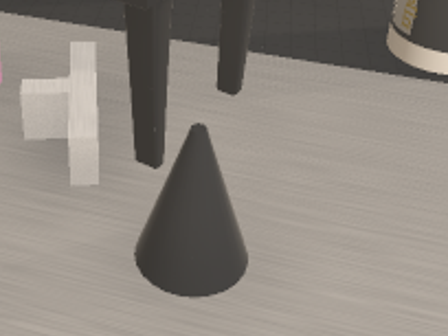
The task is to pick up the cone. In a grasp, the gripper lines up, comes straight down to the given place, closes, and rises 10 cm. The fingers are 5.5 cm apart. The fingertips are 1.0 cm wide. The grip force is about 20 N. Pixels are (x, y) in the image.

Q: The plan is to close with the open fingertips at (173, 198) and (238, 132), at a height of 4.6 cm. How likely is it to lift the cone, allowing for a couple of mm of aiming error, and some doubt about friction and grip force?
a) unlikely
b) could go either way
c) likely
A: c
